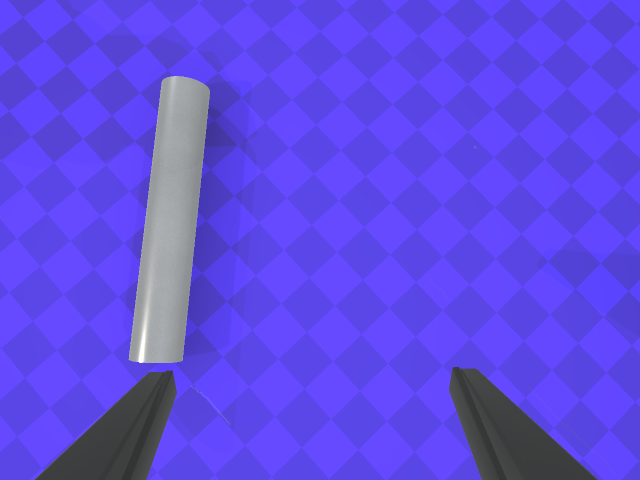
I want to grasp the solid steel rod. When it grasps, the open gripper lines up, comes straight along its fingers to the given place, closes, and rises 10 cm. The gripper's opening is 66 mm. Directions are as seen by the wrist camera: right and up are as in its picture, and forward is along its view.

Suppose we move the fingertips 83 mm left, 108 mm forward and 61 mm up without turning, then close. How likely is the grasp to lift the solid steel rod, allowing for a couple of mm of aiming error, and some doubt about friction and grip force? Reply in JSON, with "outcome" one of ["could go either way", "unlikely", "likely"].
{"outcome": "could go either way"}

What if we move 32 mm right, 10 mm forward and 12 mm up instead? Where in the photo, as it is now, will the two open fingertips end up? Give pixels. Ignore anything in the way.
(308, 323) and (559, 321)
